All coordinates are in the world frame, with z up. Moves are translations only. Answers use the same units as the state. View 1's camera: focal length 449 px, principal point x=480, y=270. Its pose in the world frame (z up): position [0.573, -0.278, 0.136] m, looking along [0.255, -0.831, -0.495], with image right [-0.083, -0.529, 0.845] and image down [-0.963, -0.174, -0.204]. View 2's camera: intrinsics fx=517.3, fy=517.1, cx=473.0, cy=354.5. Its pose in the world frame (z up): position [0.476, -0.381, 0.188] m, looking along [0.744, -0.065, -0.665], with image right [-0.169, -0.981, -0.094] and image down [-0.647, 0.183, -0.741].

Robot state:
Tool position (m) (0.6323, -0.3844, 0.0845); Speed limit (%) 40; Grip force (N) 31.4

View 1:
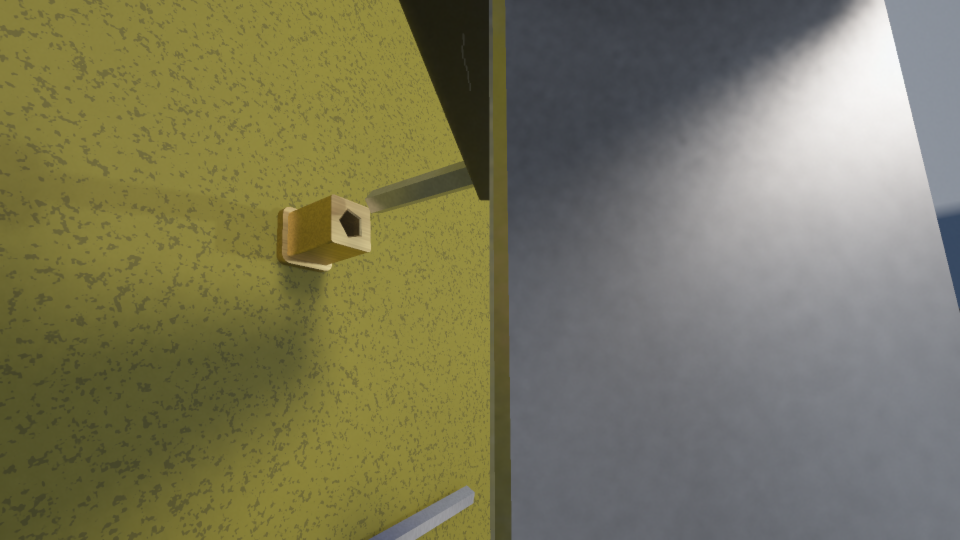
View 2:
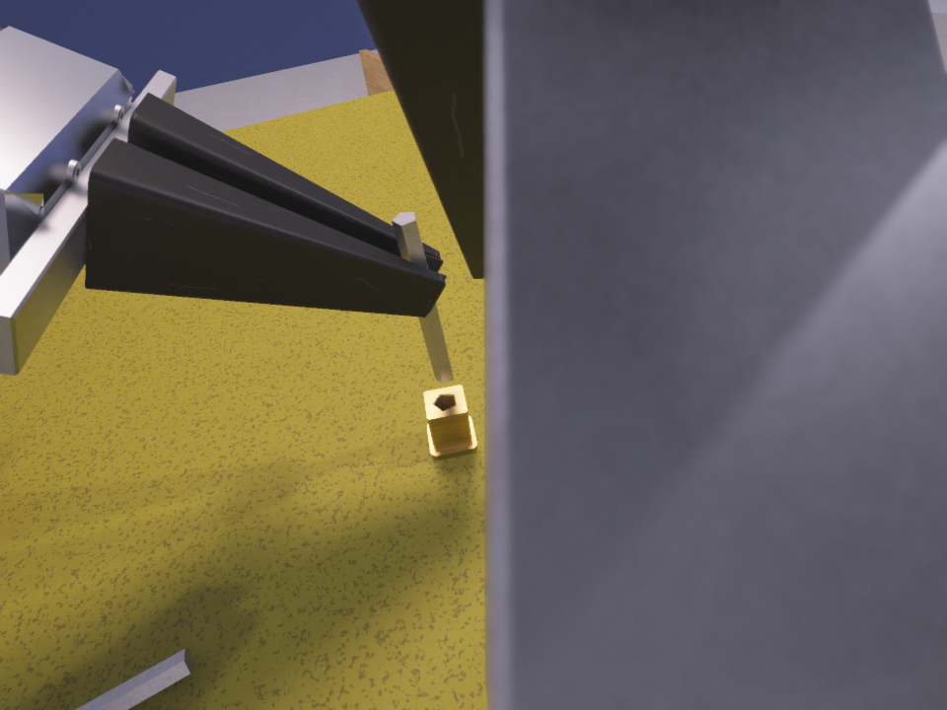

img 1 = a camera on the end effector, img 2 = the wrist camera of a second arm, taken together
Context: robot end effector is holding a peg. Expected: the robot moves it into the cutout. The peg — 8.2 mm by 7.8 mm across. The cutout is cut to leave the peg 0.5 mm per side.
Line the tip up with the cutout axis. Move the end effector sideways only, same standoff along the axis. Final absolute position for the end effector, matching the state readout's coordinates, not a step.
(0.6265, -0.3824, 0.0845)
